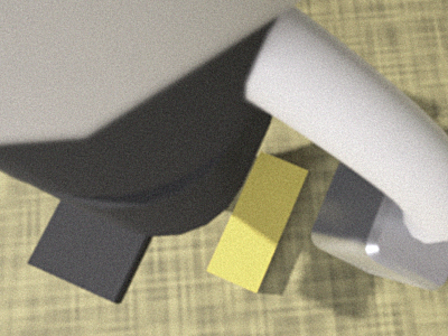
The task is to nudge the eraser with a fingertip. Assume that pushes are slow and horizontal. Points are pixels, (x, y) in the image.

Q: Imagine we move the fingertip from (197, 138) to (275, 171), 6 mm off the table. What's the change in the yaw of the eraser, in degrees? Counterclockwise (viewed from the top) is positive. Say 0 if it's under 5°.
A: -26
